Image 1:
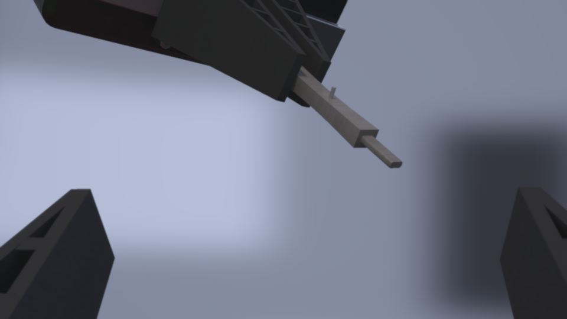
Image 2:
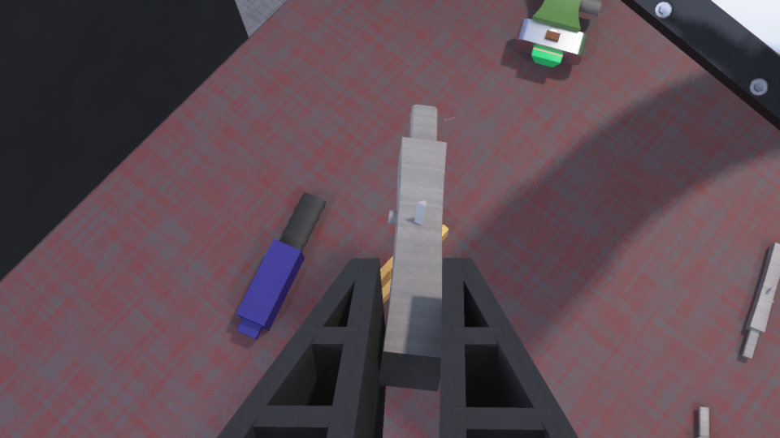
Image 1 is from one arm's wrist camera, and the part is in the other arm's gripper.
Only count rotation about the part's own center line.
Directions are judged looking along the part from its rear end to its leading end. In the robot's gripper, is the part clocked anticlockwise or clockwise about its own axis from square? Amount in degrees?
clockwise, 9.1 deg
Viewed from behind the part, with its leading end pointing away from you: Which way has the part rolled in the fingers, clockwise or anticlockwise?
clockwise
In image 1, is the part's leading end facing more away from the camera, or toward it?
toward
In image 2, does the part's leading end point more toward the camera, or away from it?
away
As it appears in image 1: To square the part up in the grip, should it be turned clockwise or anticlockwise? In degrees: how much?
clockwise, 9.1 deg
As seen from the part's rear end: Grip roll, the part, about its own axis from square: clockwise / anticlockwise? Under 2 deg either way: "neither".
clockwise
